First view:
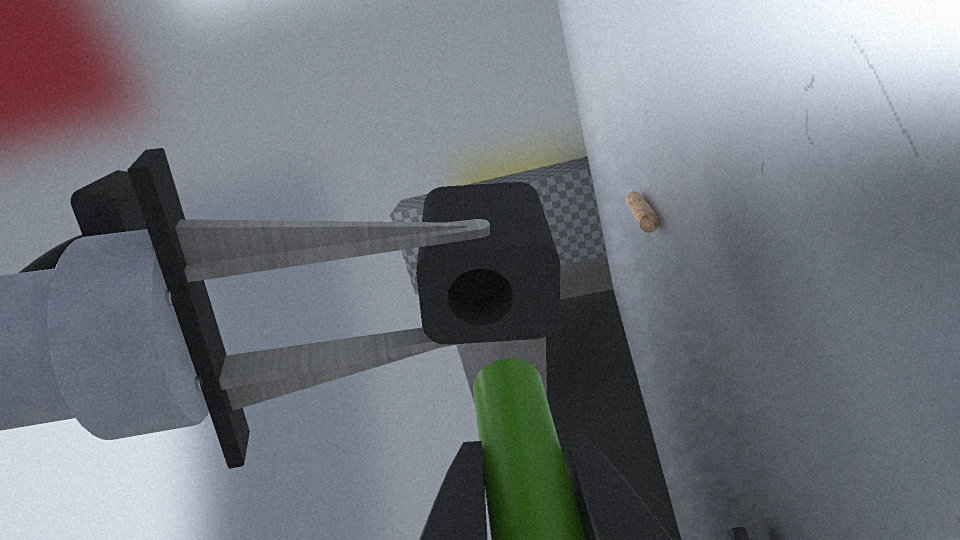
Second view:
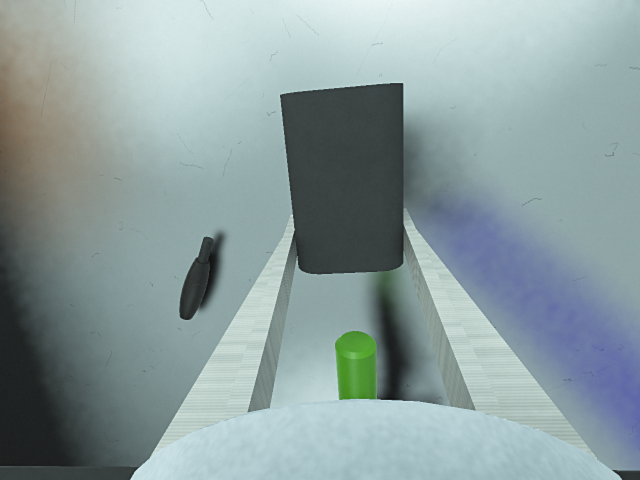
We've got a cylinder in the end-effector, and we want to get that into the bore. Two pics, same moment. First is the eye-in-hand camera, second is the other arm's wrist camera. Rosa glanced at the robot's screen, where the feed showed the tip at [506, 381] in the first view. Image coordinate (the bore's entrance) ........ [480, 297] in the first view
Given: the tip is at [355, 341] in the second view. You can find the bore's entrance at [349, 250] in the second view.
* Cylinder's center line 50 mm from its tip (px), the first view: [536, 531]
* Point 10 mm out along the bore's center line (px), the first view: [481, 313]
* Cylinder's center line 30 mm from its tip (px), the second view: [357, 389]
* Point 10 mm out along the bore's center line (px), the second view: [350, 272]
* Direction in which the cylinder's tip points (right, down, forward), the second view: [-0.08, -0.93, -0.37]
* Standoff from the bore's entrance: 4.8 cm
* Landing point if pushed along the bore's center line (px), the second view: [350, 245]
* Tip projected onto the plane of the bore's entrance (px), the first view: [496, 295]

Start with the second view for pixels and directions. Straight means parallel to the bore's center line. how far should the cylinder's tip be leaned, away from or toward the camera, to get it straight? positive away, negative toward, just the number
+3.0°

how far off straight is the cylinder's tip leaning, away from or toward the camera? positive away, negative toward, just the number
-3.0°

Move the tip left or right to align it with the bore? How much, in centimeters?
Left, 0.1 cm

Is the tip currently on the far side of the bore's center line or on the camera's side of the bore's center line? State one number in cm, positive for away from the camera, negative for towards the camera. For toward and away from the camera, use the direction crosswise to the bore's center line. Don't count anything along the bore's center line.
0.6

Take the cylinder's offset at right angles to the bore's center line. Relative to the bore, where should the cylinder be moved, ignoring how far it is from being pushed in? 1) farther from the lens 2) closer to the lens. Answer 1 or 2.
2
